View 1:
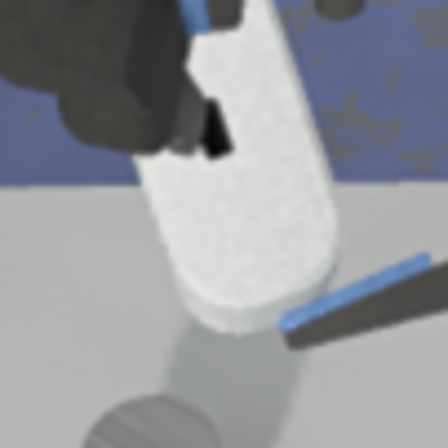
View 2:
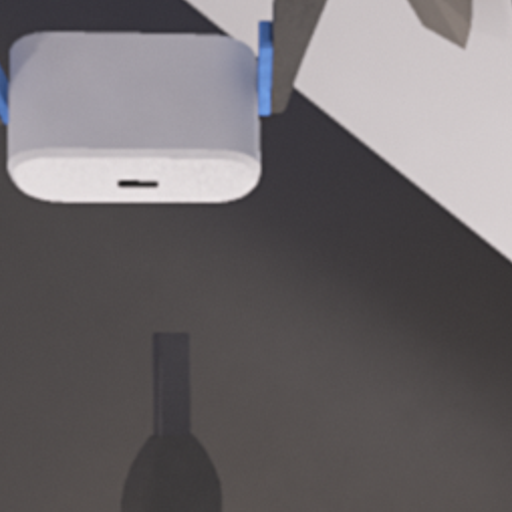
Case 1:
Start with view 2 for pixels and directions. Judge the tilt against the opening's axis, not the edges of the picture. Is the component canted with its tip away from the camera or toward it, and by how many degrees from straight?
Tip toward the camera, 9°
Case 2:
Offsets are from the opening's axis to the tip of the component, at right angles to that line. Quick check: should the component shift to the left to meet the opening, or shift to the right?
It should shift to the left.
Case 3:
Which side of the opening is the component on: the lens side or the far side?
the far side
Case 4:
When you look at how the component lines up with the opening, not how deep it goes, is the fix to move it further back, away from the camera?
No
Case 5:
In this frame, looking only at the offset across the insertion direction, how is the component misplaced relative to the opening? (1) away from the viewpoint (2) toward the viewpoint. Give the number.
1
